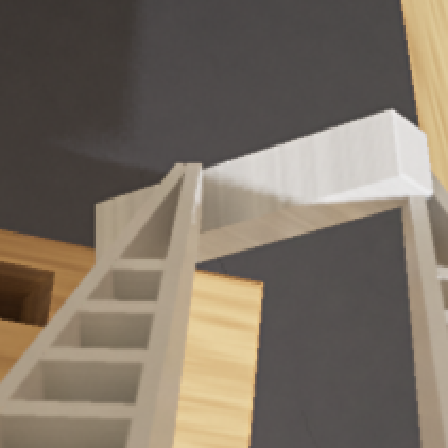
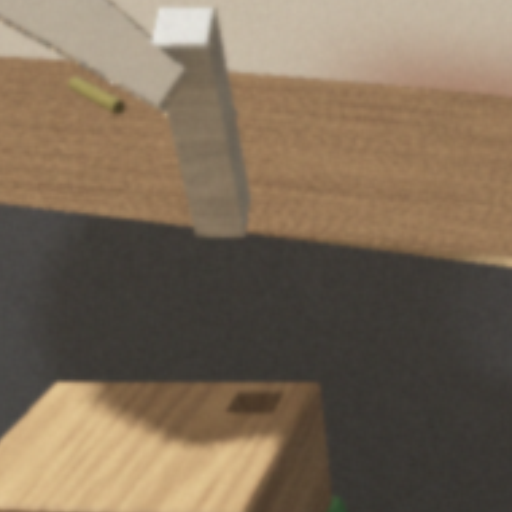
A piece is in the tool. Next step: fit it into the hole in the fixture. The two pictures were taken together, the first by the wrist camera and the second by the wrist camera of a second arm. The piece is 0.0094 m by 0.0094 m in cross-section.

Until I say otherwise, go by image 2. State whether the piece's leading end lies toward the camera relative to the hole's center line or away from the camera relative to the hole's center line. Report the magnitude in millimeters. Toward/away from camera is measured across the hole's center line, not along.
Toward, 4.2 mm

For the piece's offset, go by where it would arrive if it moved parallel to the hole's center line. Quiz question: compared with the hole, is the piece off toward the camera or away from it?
Toward it

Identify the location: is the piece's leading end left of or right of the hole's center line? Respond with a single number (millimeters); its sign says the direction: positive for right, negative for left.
-1.3

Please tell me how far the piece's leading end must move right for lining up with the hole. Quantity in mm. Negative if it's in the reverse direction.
+1.3

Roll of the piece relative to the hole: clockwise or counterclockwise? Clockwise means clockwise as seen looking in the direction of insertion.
Counterclockwise

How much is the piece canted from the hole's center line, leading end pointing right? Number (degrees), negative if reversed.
+2

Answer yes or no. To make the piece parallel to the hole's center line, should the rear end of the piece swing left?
No

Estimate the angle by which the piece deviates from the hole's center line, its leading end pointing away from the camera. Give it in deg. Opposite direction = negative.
+34

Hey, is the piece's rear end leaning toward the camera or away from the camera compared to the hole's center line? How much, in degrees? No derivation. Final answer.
Toward, 34°
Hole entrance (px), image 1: [22, 294]
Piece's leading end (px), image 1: [114, 242]
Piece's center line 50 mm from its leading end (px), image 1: [412, 153]
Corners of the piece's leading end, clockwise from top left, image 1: [95, 207], [131, 223], [132, 277], [95, 262]
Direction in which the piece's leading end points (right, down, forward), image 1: [-0.83, 0.28, 0.48]
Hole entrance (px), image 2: [255, 402]
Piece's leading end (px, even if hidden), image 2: [223, 218]
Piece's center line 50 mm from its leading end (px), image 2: [183, 26]
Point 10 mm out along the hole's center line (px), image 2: [249, 357]
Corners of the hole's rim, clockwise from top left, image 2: [238, 391], [285, 391], [273, 413], [224, 412]
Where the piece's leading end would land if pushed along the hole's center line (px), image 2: [250, 411]
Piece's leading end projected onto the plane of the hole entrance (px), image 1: [47, 298]

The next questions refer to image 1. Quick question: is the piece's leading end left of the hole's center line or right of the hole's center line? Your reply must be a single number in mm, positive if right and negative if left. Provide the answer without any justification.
+4.4

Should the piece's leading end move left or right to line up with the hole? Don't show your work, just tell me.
Left
